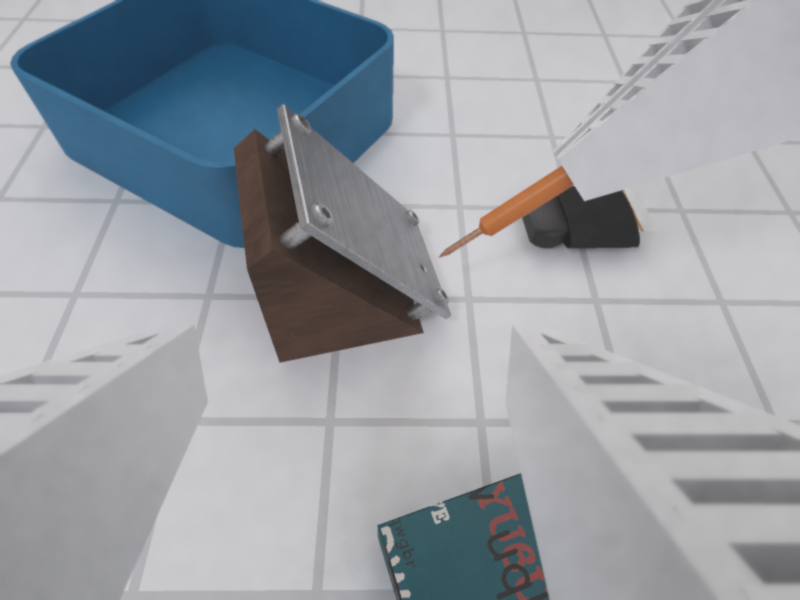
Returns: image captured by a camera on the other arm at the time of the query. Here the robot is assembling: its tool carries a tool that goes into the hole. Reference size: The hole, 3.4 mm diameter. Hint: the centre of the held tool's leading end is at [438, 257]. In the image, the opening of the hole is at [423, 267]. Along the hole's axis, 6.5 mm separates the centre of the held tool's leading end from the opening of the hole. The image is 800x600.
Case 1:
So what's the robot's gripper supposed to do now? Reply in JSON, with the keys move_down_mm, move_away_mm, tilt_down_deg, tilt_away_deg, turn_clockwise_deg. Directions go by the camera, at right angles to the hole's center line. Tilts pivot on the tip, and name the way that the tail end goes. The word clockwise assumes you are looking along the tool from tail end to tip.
{"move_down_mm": 0.0, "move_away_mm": -0.2, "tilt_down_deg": 0, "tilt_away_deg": -1, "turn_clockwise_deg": 0}
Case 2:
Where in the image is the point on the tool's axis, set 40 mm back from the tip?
[542, 191]
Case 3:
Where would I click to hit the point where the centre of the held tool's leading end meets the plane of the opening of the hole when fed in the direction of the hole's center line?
[423, 267]
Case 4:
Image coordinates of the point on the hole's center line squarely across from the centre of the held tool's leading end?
[438, 257]
